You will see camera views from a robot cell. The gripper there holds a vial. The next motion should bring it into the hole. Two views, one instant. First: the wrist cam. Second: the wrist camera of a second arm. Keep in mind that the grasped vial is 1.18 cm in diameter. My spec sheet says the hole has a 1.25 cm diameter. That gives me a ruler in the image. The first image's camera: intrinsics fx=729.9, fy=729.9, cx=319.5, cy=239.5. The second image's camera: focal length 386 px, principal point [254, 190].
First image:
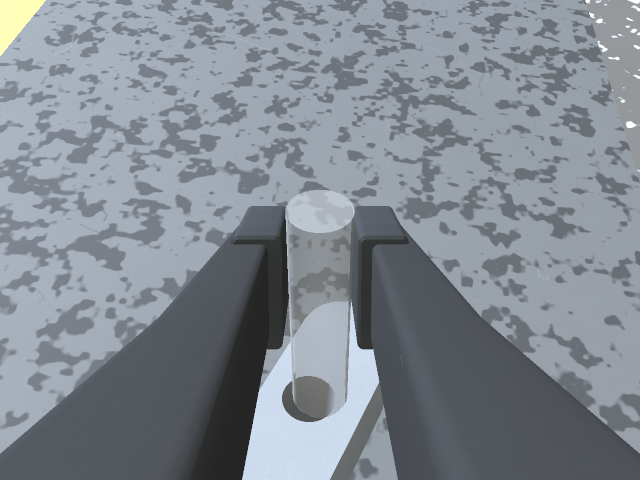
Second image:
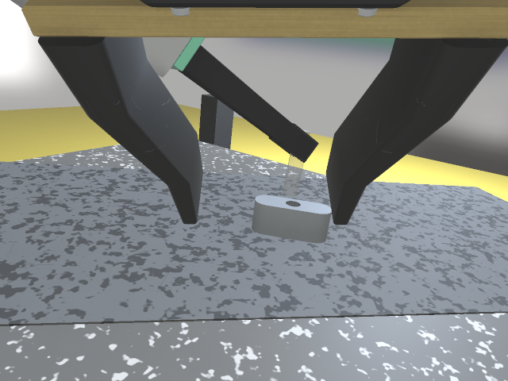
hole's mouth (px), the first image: [308, 398]
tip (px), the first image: [320, 397]
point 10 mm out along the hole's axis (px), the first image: [310, 373]
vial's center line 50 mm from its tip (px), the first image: [320, 220]
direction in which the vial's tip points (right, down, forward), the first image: [0.00, 0.75, 0.66]
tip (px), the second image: [289, 194]
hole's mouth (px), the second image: [293, 203]
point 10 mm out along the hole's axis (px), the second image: [295, 192]
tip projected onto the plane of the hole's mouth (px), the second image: [288, 204]
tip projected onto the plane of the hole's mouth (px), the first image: [318, 419]
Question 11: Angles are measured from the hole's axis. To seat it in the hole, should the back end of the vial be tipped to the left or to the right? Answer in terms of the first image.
right
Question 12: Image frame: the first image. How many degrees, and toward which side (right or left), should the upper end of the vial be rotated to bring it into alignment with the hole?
3° to the right
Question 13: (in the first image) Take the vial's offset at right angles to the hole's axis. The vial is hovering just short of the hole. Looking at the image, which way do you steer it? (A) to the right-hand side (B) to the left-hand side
B
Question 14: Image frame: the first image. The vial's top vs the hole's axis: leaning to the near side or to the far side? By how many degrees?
far side, 4°
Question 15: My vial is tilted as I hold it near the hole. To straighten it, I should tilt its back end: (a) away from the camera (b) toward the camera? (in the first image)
b
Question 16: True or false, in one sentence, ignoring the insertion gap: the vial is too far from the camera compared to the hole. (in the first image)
False, it is not too far from the camera.
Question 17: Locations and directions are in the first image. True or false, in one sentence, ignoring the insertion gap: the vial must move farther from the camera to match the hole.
True, it must move farther from the camera.
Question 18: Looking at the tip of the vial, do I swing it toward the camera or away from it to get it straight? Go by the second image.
Away
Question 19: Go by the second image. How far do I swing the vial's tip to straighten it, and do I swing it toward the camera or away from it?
4°, away from the camera
